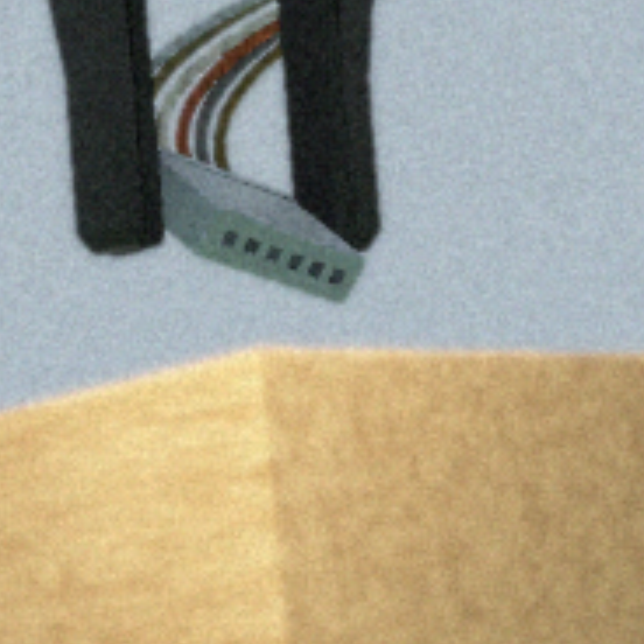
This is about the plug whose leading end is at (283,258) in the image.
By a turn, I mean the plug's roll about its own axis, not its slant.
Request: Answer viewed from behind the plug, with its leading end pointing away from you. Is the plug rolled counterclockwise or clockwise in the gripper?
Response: Counterclockwise
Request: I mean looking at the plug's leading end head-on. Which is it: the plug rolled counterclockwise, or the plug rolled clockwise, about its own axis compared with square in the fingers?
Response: Clockwise
